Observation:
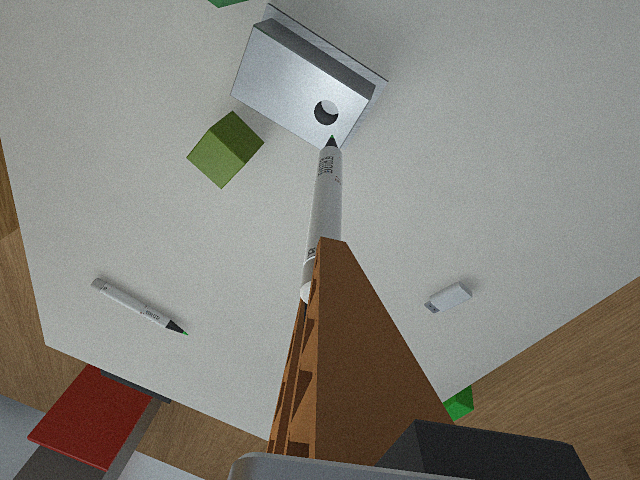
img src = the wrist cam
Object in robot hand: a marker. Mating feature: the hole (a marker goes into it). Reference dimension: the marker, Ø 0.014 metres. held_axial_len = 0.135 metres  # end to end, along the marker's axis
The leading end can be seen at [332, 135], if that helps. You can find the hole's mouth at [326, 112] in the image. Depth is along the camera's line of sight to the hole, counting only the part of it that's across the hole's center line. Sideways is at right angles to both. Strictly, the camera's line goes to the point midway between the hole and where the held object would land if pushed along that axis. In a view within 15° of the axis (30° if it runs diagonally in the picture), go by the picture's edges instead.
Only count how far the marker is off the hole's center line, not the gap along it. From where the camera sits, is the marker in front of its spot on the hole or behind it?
behind
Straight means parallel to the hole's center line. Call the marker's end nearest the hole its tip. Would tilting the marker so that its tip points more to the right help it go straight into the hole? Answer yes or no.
yes
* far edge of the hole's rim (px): [320, 123]
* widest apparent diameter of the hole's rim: 26 px
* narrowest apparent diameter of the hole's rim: 24 px
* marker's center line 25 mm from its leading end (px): [330, 153]
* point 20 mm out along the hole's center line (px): [319, 123]
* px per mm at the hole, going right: 1.6
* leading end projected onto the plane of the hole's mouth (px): [333, 132]
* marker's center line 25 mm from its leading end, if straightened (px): [323, 151]
